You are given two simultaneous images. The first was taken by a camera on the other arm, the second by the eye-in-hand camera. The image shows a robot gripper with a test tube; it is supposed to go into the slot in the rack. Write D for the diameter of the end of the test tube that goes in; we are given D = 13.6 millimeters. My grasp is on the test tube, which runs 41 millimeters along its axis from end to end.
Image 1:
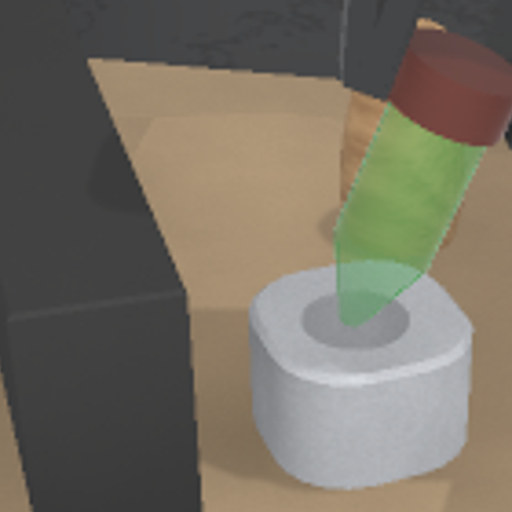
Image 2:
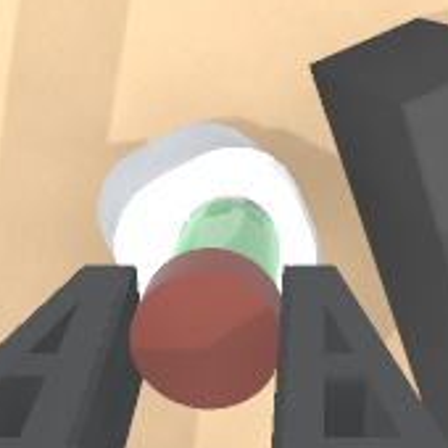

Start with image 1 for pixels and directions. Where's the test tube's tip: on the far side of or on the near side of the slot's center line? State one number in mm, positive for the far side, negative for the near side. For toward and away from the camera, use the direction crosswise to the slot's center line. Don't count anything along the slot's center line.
-5.0

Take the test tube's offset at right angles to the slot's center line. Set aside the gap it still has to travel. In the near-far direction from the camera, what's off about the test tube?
It's too near the camera.

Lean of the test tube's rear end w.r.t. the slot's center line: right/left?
Right

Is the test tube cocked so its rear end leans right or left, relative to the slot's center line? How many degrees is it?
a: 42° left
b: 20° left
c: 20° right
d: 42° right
c
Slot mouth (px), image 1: (355,319)
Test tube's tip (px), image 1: (350,319)
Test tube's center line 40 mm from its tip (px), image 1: (462,67)
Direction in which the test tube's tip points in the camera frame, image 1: [-0.41, 0.77, 0.49]
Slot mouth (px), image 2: (227,245)
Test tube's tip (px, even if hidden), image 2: (236,219)
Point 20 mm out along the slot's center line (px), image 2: (267,292)
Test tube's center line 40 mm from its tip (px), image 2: (206,338)
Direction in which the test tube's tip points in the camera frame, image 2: [0.00, -0.37, 0.93]
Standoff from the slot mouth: 3.2 mm
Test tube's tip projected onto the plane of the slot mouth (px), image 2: (231,213)
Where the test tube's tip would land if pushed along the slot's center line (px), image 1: (349,338)
